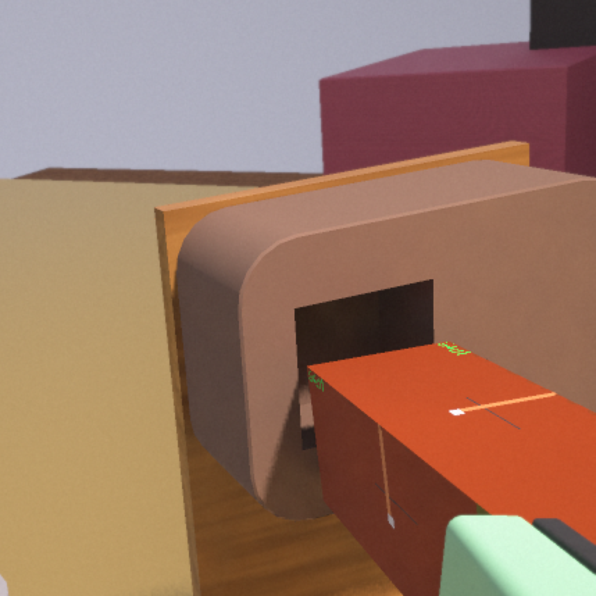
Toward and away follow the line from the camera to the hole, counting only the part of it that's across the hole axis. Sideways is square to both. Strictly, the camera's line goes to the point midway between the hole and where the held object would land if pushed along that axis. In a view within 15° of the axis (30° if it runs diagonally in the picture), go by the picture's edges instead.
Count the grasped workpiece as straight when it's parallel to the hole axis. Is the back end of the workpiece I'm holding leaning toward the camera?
Yes.

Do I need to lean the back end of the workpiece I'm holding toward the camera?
No.

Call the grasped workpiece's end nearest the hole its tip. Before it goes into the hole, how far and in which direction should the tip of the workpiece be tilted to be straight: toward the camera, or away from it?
12° toward the camera

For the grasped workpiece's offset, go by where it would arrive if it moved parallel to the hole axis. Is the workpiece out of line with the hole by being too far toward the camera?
No

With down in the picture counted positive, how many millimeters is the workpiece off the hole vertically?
5.8 mm
